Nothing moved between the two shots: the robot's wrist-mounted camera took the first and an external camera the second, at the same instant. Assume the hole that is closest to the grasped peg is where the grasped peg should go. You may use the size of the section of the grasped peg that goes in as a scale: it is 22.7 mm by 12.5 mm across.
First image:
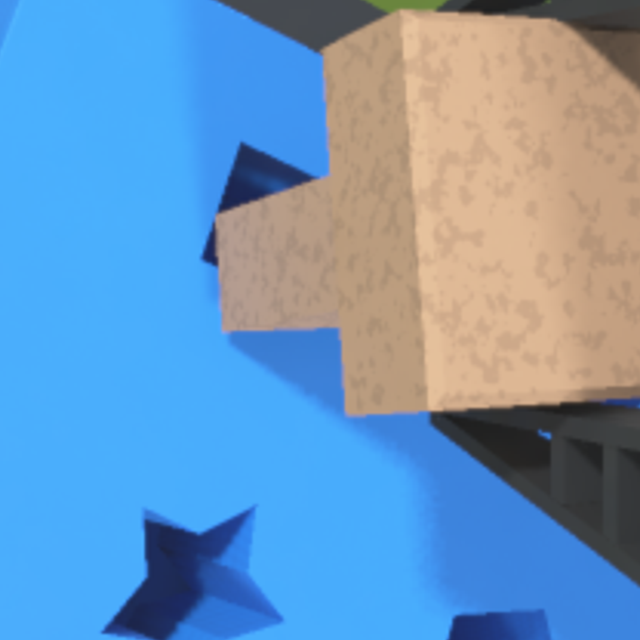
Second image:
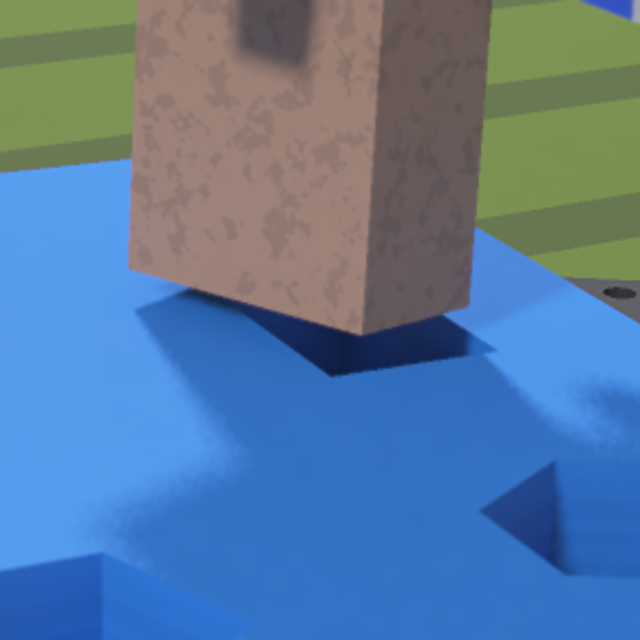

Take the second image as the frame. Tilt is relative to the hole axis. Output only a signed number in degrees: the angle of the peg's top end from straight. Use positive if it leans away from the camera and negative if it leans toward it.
5

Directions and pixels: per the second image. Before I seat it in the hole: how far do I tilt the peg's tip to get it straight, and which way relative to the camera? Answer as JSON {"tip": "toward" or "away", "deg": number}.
{"tip": "away", "deg": 5}

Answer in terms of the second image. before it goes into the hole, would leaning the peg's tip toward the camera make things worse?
yes

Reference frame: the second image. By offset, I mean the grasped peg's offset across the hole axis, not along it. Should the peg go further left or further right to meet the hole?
right

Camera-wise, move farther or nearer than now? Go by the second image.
Farther

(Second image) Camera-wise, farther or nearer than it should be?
Nearer

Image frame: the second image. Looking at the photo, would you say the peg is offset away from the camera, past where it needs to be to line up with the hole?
No
